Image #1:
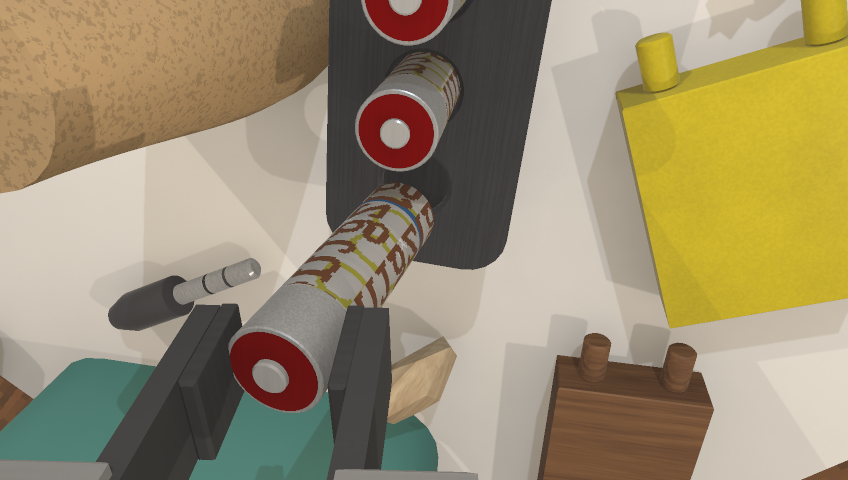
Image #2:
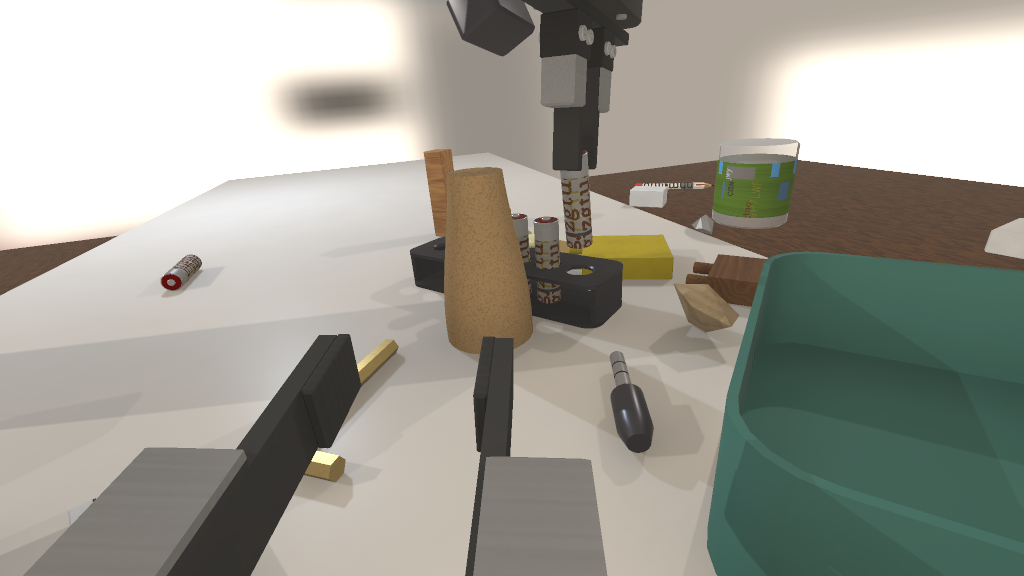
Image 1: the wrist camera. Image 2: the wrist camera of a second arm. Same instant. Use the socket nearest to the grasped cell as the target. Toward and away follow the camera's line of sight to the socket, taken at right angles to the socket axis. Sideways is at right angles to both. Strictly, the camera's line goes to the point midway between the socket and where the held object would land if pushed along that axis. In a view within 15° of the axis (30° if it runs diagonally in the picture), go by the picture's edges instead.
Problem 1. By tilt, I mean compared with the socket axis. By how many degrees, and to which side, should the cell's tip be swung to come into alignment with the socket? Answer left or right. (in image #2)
3.2 degrees, left
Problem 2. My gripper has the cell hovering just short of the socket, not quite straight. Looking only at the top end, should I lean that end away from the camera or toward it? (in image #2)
Away from the camera.
